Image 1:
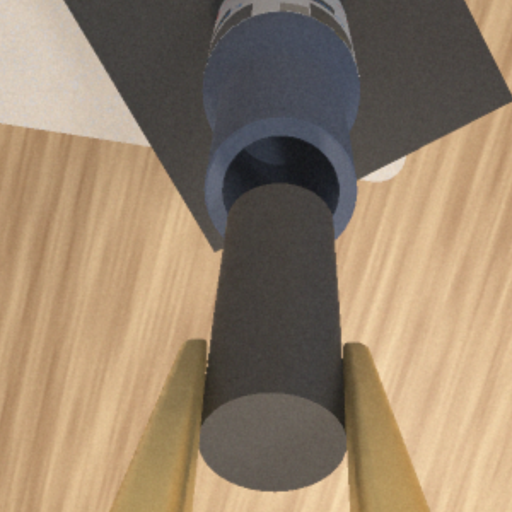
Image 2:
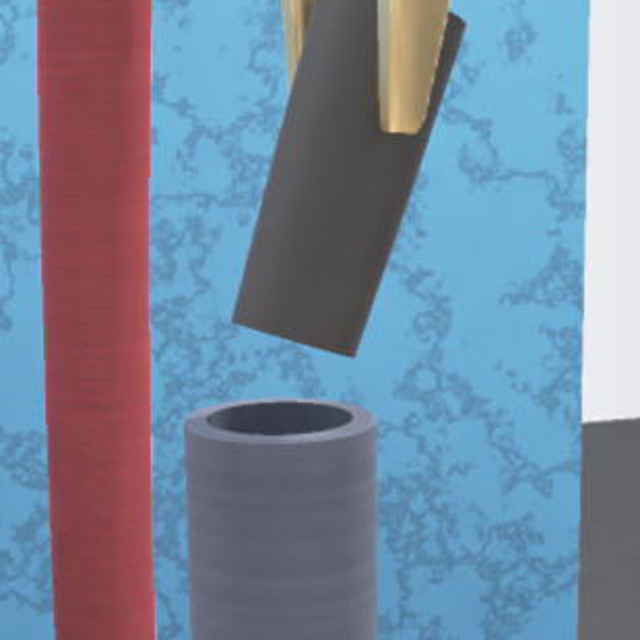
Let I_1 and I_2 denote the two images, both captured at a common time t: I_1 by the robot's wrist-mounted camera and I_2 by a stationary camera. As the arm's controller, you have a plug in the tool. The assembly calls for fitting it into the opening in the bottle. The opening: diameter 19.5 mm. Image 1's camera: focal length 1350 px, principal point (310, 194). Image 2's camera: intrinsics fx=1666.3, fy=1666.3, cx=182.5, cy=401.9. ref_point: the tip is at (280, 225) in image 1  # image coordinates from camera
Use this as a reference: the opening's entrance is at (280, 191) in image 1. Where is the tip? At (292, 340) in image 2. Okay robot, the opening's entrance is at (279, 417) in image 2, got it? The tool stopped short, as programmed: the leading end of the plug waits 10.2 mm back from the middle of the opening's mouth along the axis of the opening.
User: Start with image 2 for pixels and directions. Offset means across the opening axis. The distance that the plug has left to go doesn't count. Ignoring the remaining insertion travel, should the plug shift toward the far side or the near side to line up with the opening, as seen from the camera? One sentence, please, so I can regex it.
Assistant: It should shift toward the near side.

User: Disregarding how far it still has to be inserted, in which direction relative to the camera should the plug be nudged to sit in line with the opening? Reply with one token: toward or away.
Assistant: toward

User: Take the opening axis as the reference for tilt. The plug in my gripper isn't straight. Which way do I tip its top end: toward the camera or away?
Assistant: Toward the camera.

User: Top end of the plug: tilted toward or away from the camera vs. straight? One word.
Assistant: away

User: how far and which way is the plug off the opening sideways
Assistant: 1.9 mm right

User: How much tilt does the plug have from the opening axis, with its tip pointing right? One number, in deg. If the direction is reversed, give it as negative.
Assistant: -18

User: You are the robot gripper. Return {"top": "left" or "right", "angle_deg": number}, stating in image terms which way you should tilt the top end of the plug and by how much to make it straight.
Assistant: {"top": "left", "angle_deg": 18}
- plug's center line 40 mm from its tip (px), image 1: (273, 414)
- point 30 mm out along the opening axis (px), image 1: (280, 258)
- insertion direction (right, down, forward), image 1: [-0.02, -0.32, 0.95]
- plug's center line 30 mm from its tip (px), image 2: (358, 119)
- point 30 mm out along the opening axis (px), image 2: (275, 190)
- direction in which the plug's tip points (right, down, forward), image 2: [-0.28, 0.96, 0.07]
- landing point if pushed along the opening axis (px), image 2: (294, 415)
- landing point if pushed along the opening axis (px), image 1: (280, 204)

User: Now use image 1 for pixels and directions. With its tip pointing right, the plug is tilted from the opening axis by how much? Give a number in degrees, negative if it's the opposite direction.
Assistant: 1
